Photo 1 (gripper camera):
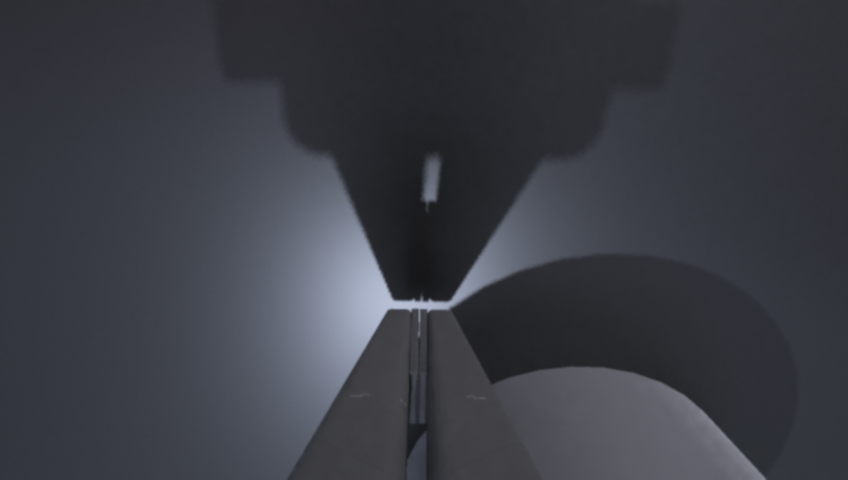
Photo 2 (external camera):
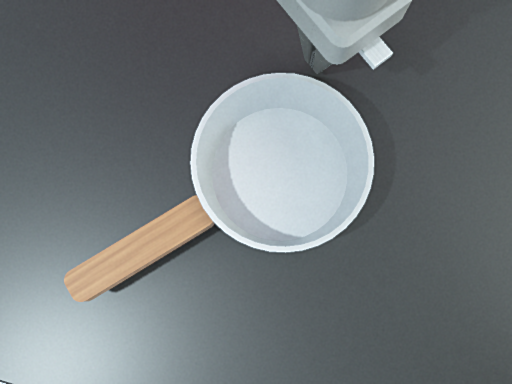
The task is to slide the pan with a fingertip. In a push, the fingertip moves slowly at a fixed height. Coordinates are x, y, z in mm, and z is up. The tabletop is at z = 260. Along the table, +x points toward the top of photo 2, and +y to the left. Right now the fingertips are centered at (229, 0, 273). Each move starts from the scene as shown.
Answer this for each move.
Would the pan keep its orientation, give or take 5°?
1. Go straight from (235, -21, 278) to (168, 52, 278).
No.
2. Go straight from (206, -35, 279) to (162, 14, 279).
Yes.
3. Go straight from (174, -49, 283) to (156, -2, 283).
Yes.
